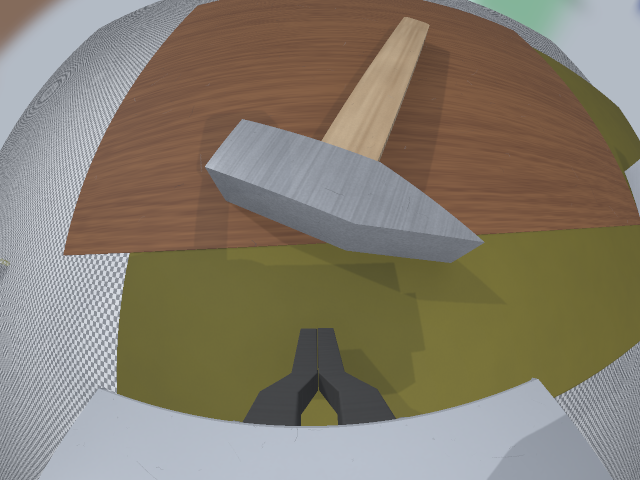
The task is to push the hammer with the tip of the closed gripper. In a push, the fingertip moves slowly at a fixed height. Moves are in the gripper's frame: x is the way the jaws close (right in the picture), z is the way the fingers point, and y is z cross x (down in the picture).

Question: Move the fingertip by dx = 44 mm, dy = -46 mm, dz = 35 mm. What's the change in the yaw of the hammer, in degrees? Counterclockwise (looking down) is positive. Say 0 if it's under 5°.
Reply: 25

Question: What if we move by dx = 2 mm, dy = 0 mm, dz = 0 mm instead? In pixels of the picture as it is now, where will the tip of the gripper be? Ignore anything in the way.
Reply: [321, 337]
